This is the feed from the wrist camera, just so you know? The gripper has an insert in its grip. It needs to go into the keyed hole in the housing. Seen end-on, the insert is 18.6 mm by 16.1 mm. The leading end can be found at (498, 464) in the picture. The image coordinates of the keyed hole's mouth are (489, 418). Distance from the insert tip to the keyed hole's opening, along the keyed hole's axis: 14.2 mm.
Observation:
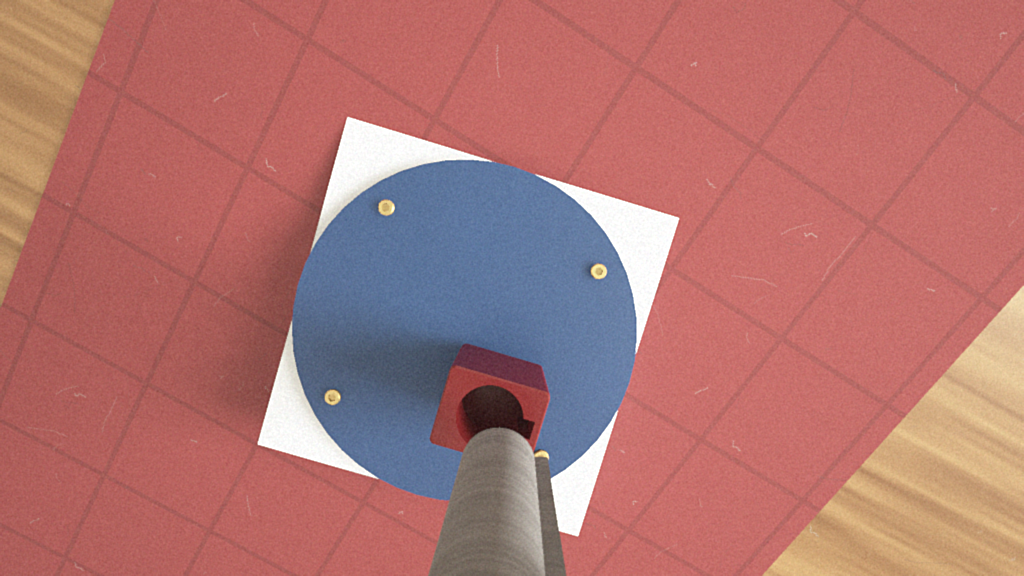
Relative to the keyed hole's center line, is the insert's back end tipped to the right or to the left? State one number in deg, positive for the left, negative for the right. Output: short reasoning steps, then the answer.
Leading end at (498, 464)
30 mm back along its center line: (491, 539)
If it were straight, that would be at (493, 543)
The difference has a component of 2.4 px to the left
At about 6.34 px/mm, that's 2.4 / 6.34 = 0.4 mm
Its back end leans asin(0.4 / 30) = 1° that way, so its leading end points to the right
Answer: 1
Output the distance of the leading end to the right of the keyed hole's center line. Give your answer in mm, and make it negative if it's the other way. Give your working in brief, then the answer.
Leading end at (498, 464), keyed hole at (489, 418)
Gap along the axis ≈ 14.2 mm
Pushed straight in, it lands at (499, 440)
Its miss has a component of 11.8 px to the right
Scale that way ≈ 4.11 px/mm
Offset = 11.8 / 4.11 = 2.9 mm
Answer: 2.9
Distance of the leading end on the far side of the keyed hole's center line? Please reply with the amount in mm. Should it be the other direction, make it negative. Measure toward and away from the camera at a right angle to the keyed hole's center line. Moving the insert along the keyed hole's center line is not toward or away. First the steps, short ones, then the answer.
Leading end at (498, 464), keyed hole at (489, 418)
Gap along the axis ≈ 14.2 mm
Pushed straight in, it lands at (499, 440)
Its miss has a component of 20.8 px further from the camera
Scale that way ≈ 4.03 px/mm
Offset = 20.8 / 4.03 = 5.2 mm
Answer: 5.2
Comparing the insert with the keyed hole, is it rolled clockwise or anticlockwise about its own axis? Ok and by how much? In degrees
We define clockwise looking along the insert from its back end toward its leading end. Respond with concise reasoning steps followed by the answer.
Across its leading end, its midline runs from (455, 462) to (541, 466)
Matched to the keyed hole, that would run from (456, 452) to (539, 476)
So it's rolled about 14° anticlockwise
Answer: Anticlockwise, 14°
